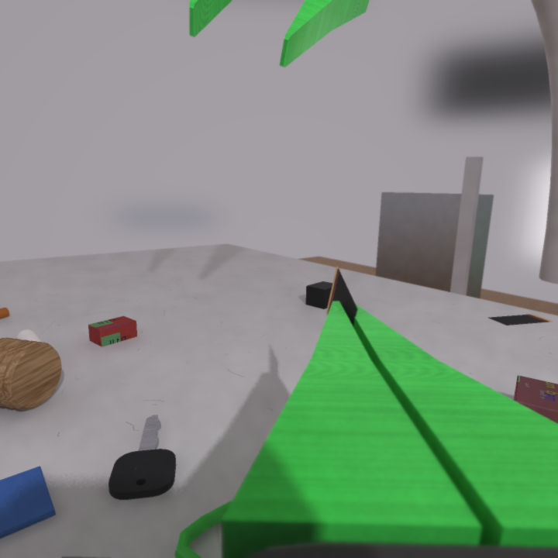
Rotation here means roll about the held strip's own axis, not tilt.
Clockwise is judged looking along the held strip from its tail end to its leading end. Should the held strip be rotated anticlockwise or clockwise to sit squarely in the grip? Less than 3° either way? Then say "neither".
anticlockwise
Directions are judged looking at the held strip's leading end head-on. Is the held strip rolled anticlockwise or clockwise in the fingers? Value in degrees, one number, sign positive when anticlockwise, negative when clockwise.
+9
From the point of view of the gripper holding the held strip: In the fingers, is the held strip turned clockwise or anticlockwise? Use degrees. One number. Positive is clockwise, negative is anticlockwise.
+9
